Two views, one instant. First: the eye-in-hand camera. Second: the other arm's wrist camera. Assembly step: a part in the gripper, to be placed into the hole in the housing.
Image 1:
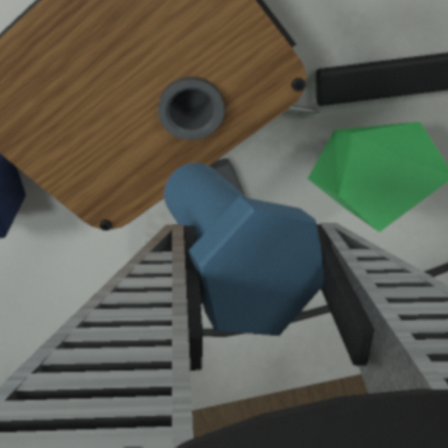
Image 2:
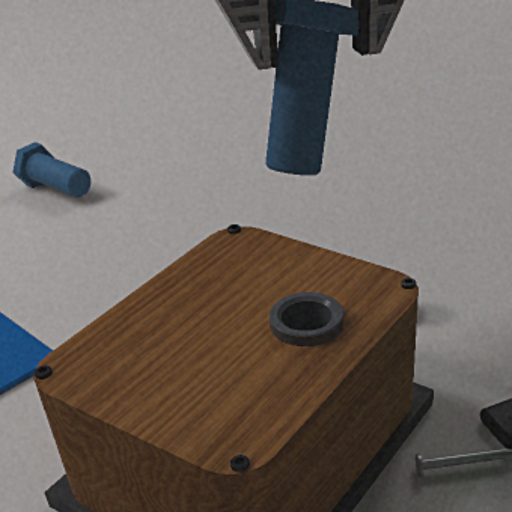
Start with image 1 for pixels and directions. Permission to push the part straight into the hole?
Not yet. Swing the part's back end 16° left and 15° to the far side, pivoting on its tip. Move the part 1 mm right and 1 mm to the far side. Then slide it straight in.
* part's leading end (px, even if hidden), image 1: (192, 190)
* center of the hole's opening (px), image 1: (191, 111)
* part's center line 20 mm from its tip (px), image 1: (222, 224)
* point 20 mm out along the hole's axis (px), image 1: (194, 141)
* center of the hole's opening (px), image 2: (306, 312)
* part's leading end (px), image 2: (292, 170)
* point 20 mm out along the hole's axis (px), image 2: (303, 254)
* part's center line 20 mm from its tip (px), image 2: (302, 89)
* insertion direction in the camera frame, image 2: [0.03, 0.77, 0.64]
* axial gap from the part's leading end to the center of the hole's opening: 45 mm
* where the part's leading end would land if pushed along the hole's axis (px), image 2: (300, 312)
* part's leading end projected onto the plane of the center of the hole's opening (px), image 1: (187, 109)

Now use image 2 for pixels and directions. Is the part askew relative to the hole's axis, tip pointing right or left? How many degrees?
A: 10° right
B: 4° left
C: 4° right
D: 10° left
D

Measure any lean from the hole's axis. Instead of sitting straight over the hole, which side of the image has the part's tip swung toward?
Left
